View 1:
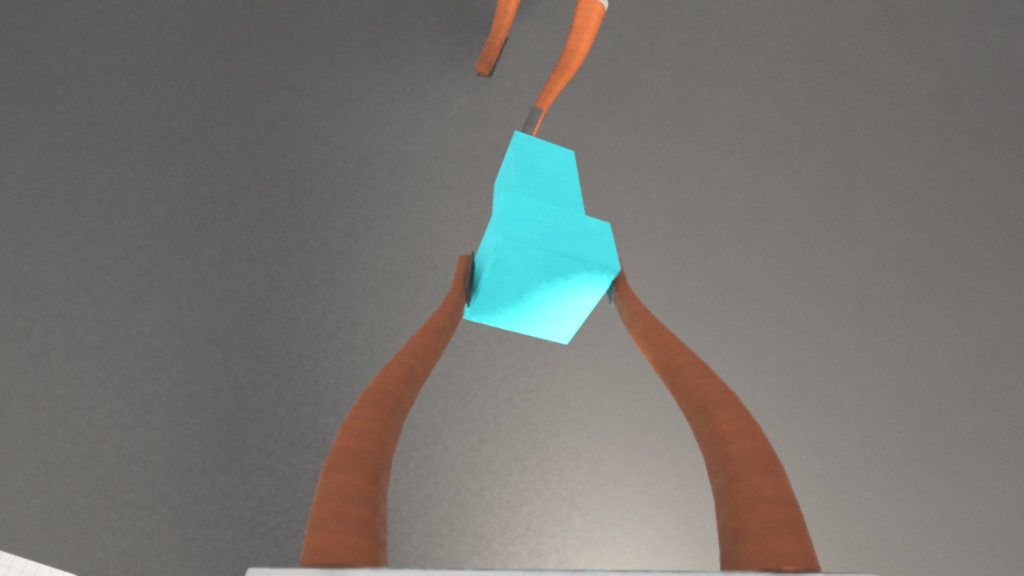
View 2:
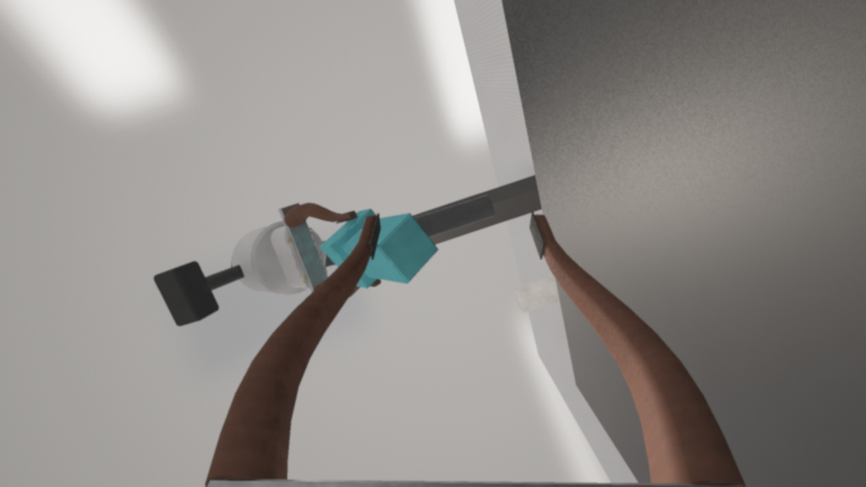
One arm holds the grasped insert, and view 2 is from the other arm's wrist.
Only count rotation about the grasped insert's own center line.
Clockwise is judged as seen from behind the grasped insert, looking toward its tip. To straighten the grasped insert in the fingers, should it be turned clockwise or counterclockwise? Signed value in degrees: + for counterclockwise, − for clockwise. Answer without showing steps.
21
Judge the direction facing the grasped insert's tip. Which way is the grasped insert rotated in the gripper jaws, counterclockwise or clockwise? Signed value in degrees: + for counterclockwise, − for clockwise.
21
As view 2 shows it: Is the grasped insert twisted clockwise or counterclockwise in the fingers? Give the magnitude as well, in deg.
21° counterclockwise
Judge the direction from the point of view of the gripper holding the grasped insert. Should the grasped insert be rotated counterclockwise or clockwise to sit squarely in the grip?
Counterclockwise
